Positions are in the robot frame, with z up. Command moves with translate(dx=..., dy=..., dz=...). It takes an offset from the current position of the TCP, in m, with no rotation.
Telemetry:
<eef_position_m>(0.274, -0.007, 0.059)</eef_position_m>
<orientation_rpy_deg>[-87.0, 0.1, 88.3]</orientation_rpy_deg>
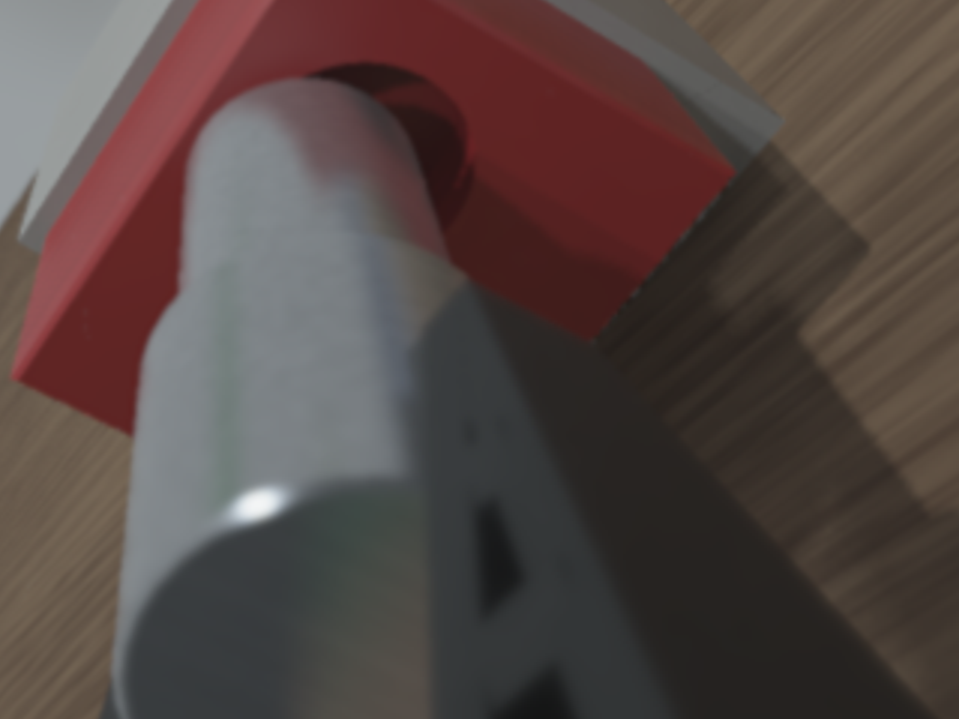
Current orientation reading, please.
[-87.0, 0.1, 88.3]
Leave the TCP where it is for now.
translate(dx=0.000, dy=0.000, dz=0.000)
